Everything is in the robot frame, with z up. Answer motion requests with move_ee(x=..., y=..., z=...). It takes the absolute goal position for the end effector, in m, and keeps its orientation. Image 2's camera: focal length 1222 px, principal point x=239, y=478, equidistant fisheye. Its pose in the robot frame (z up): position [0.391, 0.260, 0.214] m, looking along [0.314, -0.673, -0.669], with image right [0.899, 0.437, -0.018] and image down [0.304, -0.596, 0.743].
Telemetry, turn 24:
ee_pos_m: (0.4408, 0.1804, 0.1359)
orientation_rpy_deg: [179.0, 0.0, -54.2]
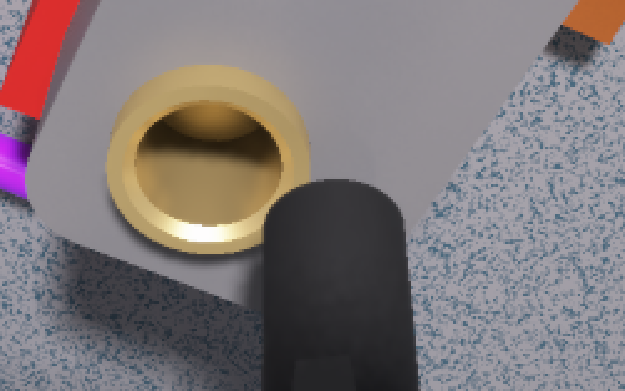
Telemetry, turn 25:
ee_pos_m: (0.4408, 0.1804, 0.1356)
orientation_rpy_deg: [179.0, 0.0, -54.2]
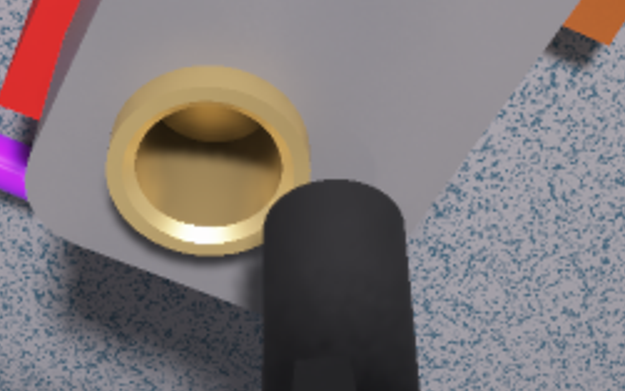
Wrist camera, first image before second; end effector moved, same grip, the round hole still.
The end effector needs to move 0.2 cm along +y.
move_ee(x=0.4408, y=0.1824, z=0.1356)
